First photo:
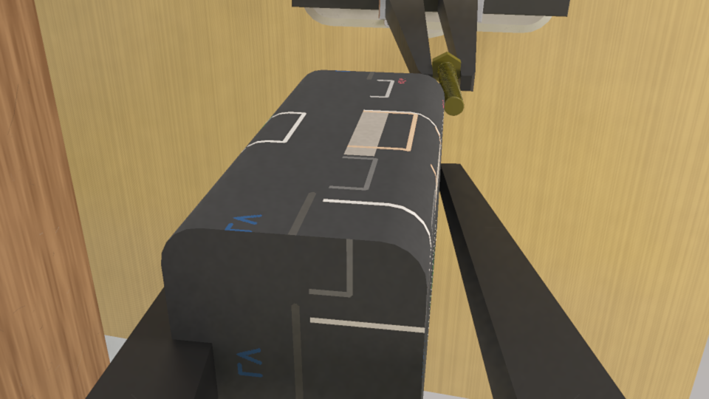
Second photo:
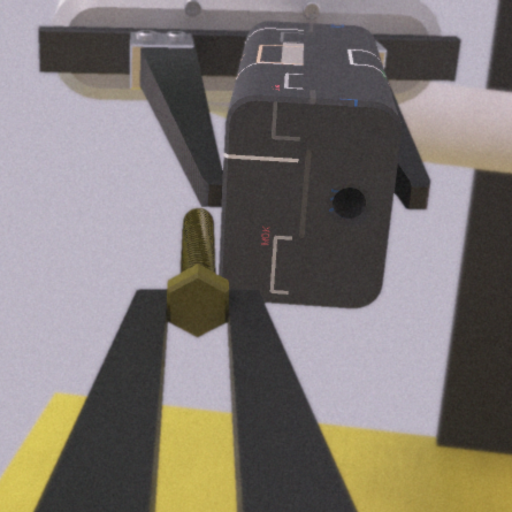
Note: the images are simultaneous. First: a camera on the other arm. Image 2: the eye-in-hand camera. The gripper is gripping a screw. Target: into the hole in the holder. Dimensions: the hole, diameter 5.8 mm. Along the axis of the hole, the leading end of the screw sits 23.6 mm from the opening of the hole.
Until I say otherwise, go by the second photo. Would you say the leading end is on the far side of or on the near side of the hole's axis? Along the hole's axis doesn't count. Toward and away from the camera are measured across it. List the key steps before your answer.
The second photo: leading end at (198, 222), hole at (349, 205)
The first photo: leading end at (454, 106), hole at (335, 153)
Let g be the gap along the axis, d the offset away from the second photo's camera, and s the offset to the right in the second photo
s ≈ -24.5 mm
In the second photo it looks -0.3 mm out along the axis: 0.35 g + 0.92 d + 0.18 s = -0.3
In the first photo it looks 22.4 mm out along the axis: 0.41 g - 0.83 d - 0.37 s = 22.4
Solving: g = 23.5 mm, d = -4.5 mm
Answer: near side
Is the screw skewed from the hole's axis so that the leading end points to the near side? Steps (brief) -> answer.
Leading end at (198, 222)
30 mm back along its center line: (197, 297)
If it were straight, that would be at (176, 306)
The difference has a component of 9.0 px to the near side
At about 7.05 px/mm, that's 9.0 / 7.05 = 1.3 mm
Its tail end leans asin(1.3 / 30) = 2° that way, so its leading end points to the far side
Answer: no
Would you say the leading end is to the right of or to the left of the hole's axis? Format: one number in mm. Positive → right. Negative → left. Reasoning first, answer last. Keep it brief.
Leading end at (198, 222), hole at (349, 205)
Gap along the axis ≈ 23.6 mm
Pushed straight in, it lands at (211, 173)
Its miss has a component of 140.2 px left
Scale that way ≈ 5.71 px/mm
Offset = 140.2 / 5.71 = 24.6 mm
Answer: -24.6
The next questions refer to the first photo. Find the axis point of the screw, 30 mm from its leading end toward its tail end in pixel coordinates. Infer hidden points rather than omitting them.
(446, 69)
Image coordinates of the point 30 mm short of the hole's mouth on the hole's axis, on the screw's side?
(356, 110)
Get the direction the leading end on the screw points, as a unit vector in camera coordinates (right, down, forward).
[-0.06, 0.46, -0.88]
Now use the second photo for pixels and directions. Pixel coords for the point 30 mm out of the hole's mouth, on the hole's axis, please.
(357, 274)
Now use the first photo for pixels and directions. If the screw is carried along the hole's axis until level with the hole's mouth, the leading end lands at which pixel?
(452, 141)
